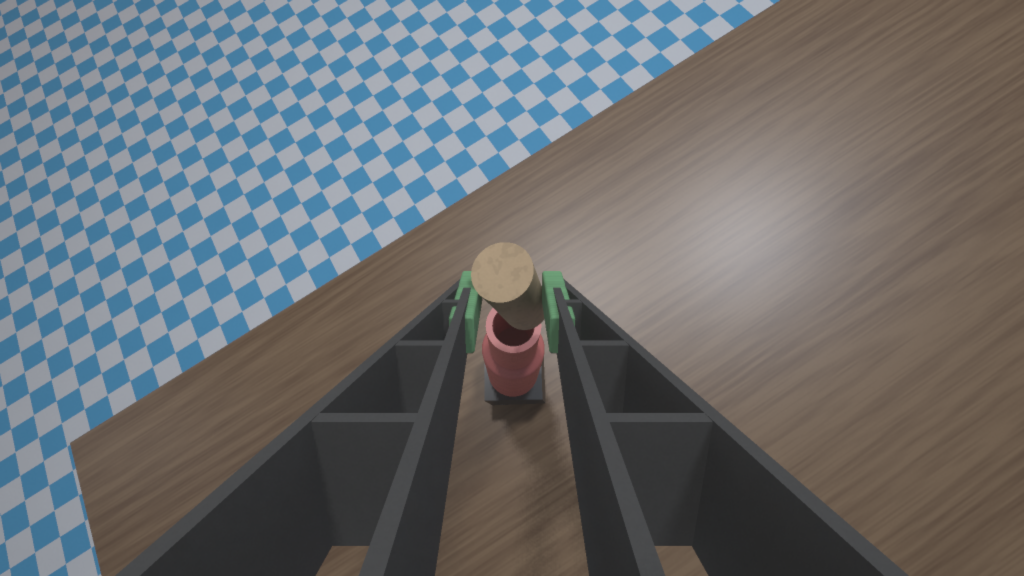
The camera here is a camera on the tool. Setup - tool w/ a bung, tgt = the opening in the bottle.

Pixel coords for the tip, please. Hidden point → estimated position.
(525, 307)

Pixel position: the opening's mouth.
(513, 325)

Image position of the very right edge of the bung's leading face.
(548, 306)

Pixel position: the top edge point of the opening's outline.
(513, 305)

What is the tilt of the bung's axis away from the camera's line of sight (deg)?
19

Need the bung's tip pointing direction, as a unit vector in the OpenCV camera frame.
[0.20, 0.31, 0.93]

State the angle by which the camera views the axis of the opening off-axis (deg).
15

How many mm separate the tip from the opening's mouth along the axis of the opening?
Can't tell exactly when looking along the axis: roughly 28 to 50 mm. A look from the side would help.

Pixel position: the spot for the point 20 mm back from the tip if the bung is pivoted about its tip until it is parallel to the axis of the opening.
(526, 289)

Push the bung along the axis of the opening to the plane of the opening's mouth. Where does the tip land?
(523, 328)

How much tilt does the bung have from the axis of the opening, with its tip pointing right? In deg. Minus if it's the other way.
+12

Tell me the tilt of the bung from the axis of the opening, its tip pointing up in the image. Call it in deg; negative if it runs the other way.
+1

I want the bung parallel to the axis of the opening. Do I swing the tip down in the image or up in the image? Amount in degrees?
1 degree down

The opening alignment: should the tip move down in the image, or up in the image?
Up

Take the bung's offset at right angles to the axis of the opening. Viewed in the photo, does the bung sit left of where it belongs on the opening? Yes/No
No

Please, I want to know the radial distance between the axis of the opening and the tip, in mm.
4.5
